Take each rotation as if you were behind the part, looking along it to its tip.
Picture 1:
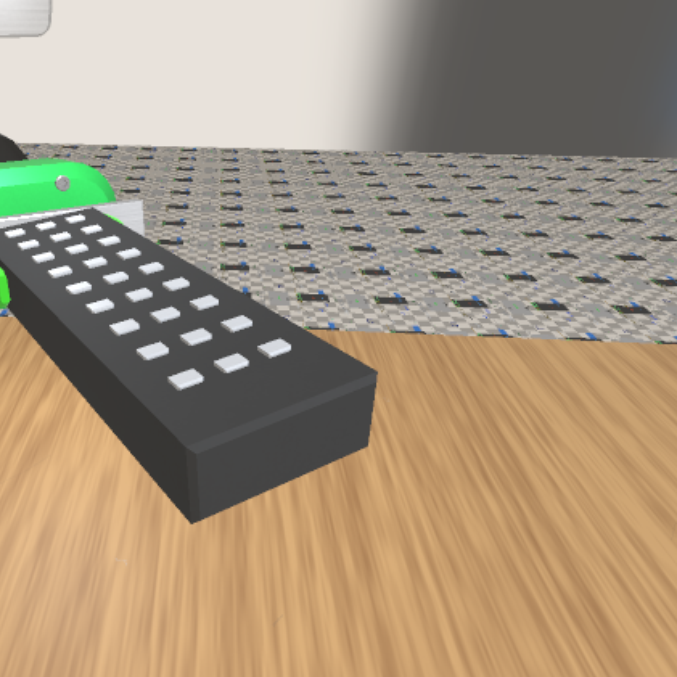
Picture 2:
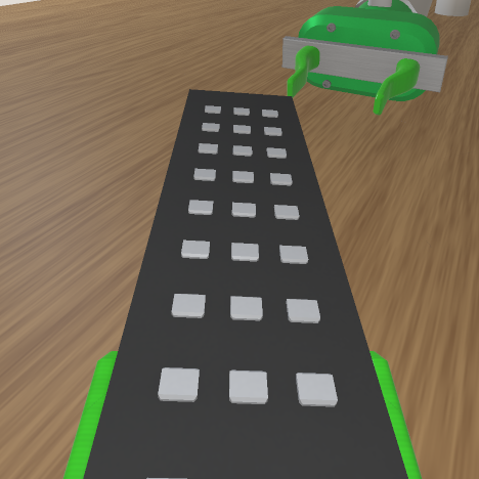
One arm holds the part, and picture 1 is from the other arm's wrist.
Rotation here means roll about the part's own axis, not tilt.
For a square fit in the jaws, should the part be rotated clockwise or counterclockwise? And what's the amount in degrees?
counterclockwise, 5 degrees
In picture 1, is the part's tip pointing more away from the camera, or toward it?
toward
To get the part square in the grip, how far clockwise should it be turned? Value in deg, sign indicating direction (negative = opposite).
-5
